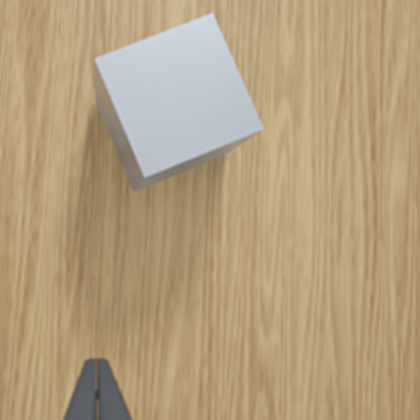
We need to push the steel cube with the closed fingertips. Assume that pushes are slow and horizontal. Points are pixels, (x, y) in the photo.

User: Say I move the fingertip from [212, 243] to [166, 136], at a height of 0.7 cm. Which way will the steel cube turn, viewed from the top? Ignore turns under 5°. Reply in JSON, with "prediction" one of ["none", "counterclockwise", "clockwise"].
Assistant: {"prediction": "none"}
